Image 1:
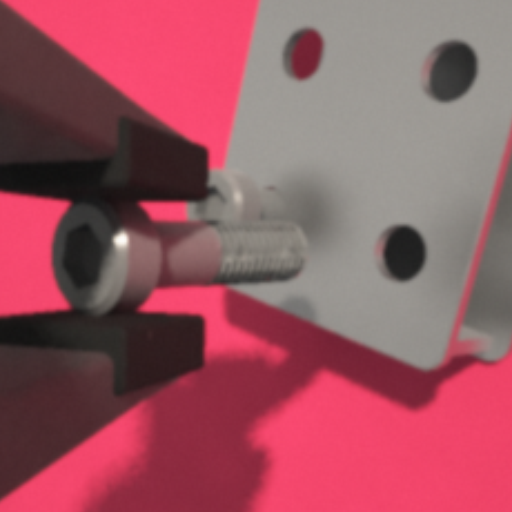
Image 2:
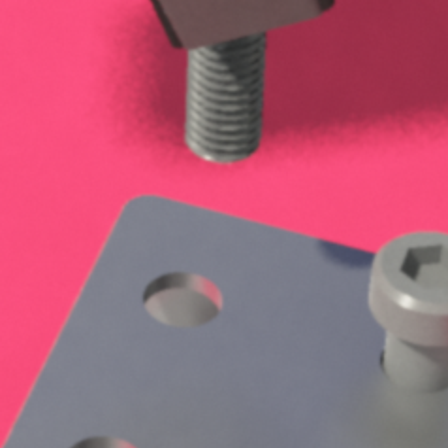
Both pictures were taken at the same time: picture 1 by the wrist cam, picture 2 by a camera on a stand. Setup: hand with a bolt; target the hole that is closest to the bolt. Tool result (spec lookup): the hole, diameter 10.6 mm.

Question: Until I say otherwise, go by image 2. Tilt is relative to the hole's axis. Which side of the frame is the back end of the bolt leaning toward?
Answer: Left
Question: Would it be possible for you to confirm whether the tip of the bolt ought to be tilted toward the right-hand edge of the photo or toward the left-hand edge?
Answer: It ought to be tilted toward the left-hand edge.
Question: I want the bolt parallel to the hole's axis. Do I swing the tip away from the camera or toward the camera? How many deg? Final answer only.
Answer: Away, 2°
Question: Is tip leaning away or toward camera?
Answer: toward
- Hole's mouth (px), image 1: [399, 253]
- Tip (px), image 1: [285, 251]
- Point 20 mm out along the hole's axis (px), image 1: [334, 251]
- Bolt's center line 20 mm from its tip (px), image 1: [201, 253]
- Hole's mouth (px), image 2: [182, 299]
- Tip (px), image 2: [223, 141]
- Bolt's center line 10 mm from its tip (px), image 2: [225, 79]
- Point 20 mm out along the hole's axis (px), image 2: [191, 187]
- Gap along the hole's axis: 28 mm
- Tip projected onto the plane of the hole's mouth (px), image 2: [210, 301]
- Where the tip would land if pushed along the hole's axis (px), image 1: [382, 253]
